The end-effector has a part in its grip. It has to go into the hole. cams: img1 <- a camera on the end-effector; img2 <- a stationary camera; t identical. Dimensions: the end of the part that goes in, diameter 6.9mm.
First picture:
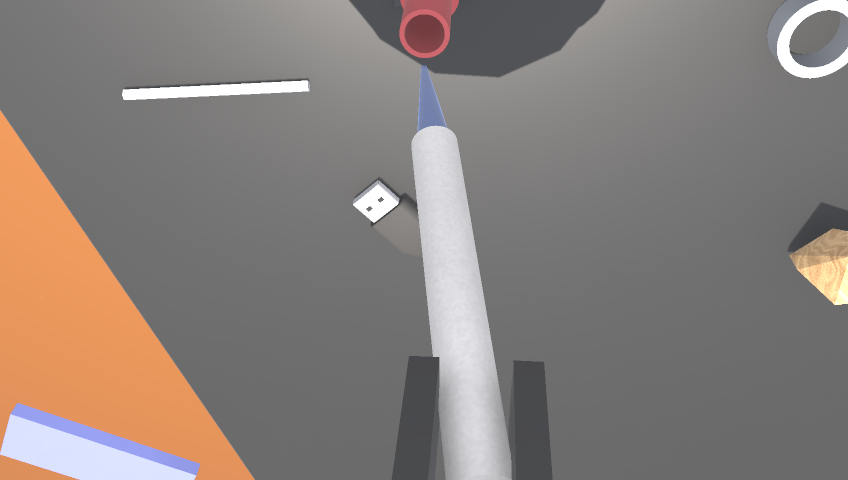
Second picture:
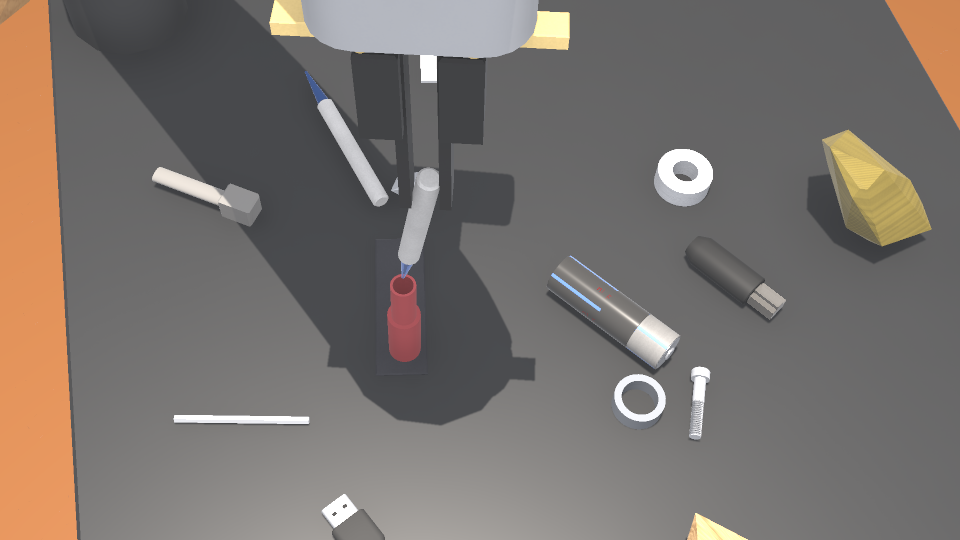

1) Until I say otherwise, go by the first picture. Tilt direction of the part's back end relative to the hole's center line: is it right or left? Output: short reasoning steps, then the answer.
Tip at (423,67)
50 mm back along its center line: (445,222)
If it were straight, that would be at (409,185)
The difference has a component of 40.4 px right
At about 5.66 px/mm, that's 40.4 / 5.66 = 7.1 mm
Its back end leans asin(7.1 / 50) = 8° that way, so its tip points left
Answer: Right
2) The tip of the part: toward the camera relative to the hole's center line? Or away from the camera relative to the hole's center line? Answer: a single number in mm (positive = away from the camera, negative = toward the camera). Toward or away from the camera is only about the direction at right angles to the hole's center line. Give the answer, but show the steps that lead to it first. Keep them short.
The first picture: tip at (423,67), hole at (424,34)
The second picture: tip at (403,277), hole at (403,285)
Let g be the gap along the axis, d the offset away from the first picture's camera, and s the offset to the right in the first picture
s ≈ 0.8 mm
In the first picture it looks 7.2 mm out along the axis: 0.36 g + 0.93 d - 0.01 s = 7.2
In the second picture it looks 3.6 mm out along the axis: 0.5 g - 0.84 d - 0.21 s = 3.6
Solving: g = 12.5 mm, d = 2.9 mm
Answer: 2.9
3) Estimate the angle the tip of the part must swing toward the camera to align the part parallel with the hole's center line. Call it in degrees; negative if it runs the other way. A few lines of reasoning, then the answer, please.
Tip at (423,67)
50 mm back along its center line: (445,222)
If it were straight, that would be at (409,185)
The difference has a component of 35.6 px away from the camera
At about 4.73 px/mm, that's 35.6 / 4.73 = 7.5 mm
Its back end leans asin(7.5 / 50) = 9° that way, so its tip points toward the camera
Answer: -9
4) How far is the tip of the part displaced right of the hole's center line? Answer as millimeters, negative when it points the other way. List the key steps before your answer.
Tip at (423,67), hole at (424,34)
Gap along the axis ≈ 12.3 mm
Pushed straight in, it lands at (426,46)
Its miss has a component of 3.3 px right
Scale that way ≈ 4.22 px/mm
Offset = 3.3 / 4.22 = 0.8 mm
Answer: 0.8
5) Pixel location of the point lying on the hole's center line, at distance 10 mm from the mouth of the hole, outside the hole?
(422,50)
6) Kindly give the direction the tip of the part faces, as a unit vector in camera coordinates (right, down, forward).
[-0.08, -0.71, 0.70]
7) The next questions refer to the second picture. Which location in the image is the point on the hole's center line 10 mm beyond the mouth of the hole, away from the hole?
(402,274)
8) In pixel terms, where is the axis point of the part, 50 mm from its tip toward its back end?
(414,234)
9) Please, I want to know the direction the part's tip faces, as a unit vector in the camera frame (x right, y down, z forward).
[-0.16, 0.35, 0.92]
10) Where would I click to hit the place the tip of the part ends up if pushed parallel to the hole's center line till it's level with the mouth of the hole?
(403,291)
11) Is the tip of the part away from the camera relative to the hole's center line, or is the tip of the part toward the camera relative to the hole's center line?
Toward
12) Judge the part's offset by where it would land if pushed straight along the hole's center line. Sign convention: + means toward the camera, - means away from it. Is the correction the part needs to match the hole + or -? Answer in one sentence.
The correction is -.
